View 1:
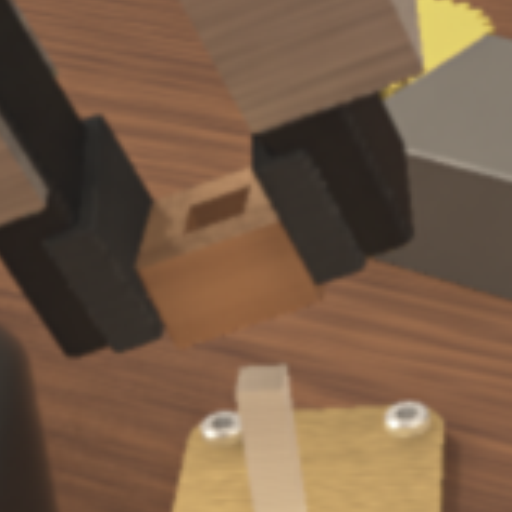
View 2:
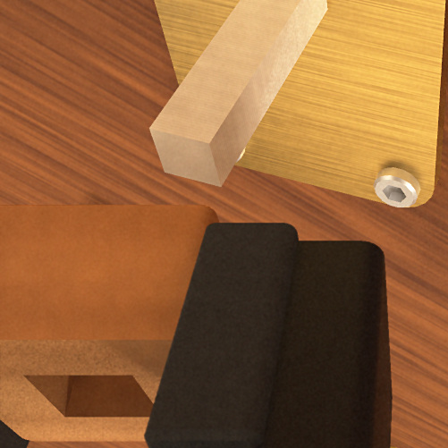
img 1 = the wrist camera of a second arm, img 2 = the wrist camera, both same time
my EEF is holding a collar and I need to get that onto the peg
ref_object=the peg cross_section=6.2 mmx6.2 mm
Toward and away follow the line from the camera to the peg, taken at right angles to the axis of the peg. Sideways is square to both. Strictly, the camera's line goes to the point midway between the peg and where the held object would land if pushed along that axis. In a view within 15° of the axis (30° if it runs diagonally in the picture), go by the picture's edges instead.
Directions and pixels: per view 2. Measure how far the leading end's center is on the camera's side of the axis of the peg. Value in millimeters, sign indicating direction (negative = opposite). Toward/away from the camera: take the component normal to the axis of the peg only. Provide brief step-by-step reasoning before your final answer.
View 2: leading end at [127, 270], peg at [186, 158]
View 1: leading end at [255, 289], peg at [261, 378]
Let g be the gap along the axis, d the offset away from view 2's camera, and s the offset to the right in view 2
s ≈ 1.0 mm
In view 2 it looks 11.7 mm out along the axis: 0.84 g + 0.55 d = 11.7
In view 1 it looks 1.0 mm across the axis (right is positive): 0.66 d - 0.75 s = 1.0
Solving: g = 12.2 mm, d = 2.7 mm
Final answer: -2.7
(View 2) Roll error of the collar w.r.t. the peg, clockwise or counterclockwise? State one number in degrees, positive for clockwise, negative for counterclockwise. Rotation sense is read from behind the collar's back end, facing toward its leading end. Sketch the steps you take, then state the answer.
Across its leading end, its midline runs from [15, 270] to [239, 270]
Matched to the peg, that would run from [13, 268] to [239, 272]
So it's rolled about 2° counterclockwise
Final answer: -2
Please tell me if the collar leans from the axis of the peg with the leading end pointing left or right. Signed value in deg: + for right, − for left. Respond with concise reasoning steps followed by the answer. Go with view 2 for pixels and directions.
Leading end at [127, 270]
10 mm back along its center line: [103, 368]
If it were straight, that would be at [69, 361]
The difference has a component of 32.8 px right
At about 12.22 px/mm, that's 32.8 / 12.22 = 2.7 mm
Its back end leans asin(2.7 / 10) = 16° that way, so its leading end points left
Final answer: -16
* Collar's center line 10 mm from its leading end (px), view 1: [225, 226]
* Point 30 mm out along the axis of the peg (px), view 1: [232, 181]
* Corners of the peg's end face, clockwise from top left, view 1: [240, 367], [286, 364], [282, 390], [235, 392]
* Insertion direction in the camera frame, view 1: [0.07, 0.84, 0.54]
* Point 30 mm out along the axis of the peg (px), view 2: [8, 431]
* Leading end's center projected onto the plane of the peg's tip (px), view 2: [187, 176]
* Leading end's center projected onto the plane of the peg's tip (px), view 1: [267, 367]
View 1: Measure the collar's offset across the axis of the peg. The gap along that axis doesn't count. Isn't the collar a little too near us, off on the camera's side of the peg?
No
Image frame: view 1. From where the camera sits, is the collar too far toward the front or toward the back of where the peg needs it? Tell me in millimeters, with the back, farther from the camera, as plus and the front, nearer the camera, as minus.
+2.7 mm
